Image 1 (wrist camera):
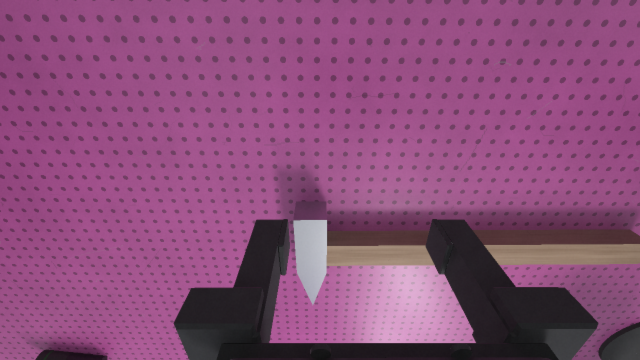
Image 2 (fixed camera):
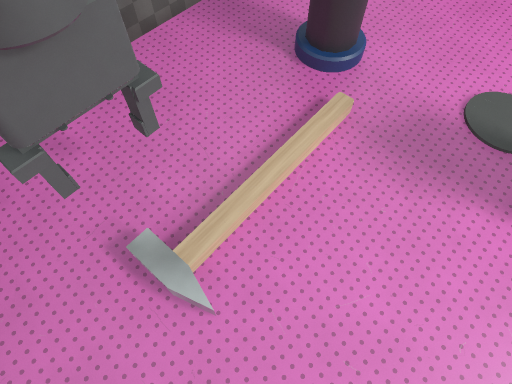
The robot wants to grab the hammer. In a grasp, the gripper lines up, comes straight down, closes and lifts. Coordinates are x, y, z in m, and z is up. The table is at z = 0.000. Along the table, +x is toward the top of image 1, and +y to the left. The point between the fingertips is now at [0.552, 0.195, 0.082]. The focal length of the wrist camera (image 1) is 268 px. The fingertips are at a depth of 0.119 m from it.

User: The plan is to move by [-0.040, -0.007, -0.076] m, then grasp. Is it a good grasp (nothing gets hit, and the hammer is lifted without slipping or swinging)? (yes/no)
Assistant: no

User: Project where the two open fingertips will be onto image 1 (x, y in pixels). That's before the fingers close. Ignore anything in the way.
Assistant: [310, 209] and [392, 208]
